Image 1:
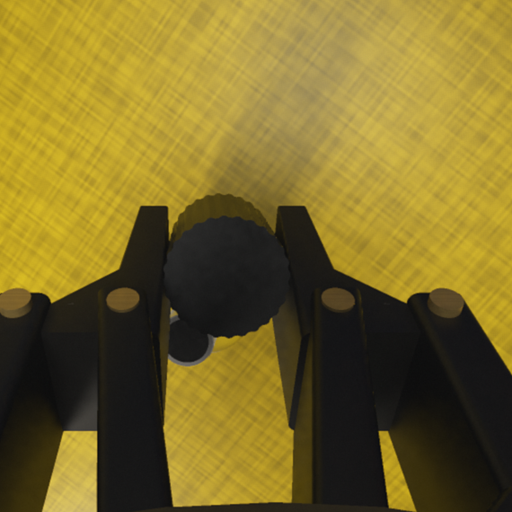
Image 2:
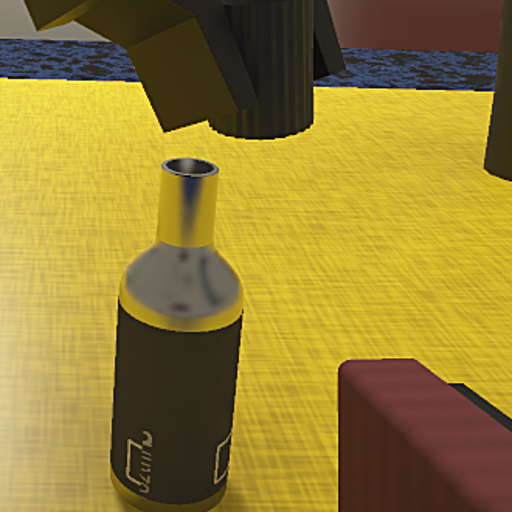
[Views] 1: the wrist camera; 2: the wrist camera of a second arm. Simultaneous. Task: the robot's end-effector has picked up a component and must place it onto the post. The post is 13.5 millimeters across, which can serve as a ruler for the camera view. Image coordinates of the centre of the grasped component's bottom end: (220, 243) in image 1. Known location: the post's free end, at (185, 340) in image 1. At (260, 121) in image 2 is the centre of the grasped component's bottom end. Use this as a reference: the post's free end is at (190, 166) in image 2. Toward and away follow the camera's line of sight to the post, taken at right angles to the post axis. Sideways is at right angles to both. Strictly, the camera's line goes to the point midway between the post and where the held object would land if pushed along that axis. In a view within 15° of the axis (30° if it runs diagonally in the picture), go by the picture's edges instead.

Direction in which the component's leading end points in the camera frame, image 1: [0.00, -0.23, 0.97]
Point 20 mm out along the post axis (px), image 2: (196, 82)
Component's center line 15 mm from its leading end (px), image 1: (224, 262)
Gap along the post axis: 19.3 mm
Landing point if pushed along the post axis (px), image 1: (229, 227)
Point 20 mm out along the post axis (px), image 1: (170, 374)
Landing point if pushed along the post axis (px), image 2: (251, 214)
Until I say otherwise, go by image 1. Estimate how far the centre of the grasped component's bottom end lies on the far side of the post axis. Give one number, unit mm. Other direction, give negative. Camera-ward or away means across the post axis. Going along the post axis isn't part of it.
-29.5
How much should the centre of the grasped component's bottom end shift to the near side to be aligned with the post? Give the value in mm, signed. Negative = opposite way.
-29.5
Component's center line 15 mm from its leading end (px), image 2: (258, 45)
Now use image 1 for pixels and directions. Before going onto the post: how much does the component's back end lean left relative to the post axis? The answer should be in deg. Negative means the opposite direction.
-8
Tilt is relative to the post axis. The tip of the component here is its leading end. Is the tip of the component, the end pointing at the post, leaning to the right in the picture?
No
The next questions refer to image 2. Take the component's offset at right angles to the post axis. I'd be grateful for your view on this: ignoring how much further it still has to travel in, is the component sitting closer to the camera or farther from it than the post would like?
closer
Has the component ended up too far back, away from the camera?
No
